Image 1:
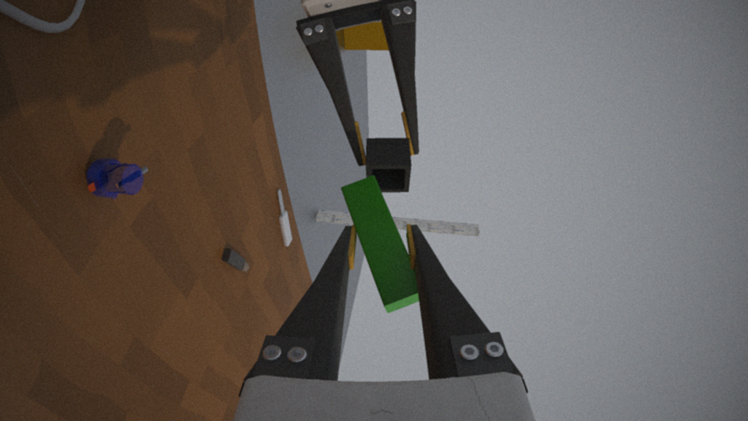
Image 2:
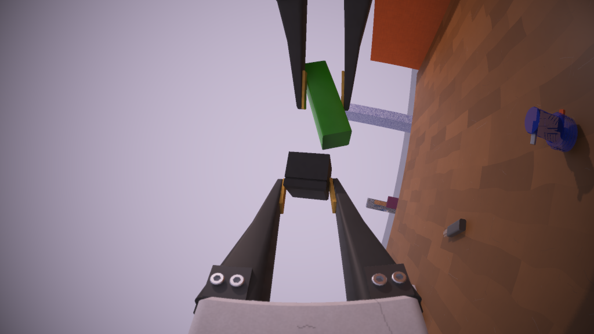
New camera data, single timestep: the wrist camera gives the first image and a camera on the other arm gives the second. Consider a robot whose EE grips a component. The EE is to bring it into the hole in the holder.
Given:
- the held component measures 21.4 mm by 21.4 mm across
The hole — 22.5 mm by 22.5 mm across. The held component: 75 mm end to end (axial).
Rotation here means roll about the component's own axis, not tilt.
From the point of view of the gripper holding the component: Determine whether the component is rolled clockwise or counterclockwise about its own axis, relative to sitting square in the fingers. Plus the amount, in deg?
Counterclockwise, 6.3°
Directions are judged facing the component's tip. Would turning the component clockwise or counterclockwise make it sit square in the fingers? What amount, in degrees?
Counterclockwise, 6.3°
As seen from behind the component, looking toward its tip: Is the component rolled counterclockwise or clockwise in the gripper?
Counterclockwise
